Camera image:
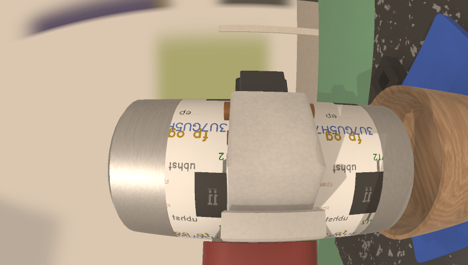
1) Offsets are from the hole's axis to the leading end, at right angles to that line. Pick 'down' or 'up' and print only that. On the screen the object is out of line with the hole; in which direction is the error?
down
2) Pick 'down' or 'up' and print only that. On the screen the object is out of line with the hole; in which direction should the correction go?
up
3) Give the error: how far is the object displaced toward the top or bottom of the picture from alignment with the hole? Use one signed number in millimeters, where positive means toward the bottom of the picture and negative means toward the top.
+3 mm
